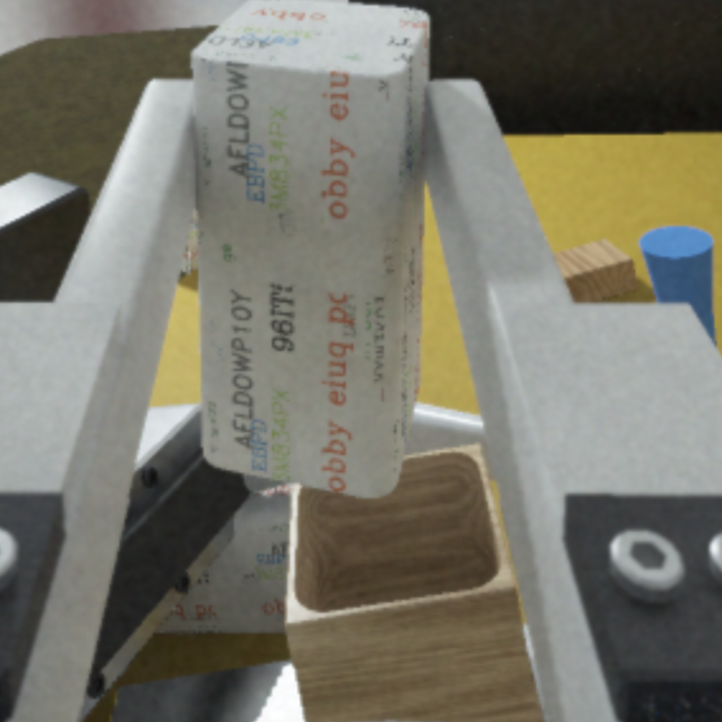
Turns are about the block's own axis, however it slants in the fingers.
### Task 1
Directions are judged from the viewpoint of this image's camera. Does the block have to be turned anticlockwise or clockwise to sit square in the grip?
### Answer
anticlockwise

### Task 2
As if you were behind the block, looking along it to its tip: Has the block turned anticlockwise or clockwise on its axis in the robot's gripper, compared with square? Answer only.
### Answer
clockwise

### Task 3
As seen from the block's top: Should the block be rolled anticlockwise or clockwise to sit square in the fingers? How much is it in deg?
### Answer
anticlockwise, 15 degrees
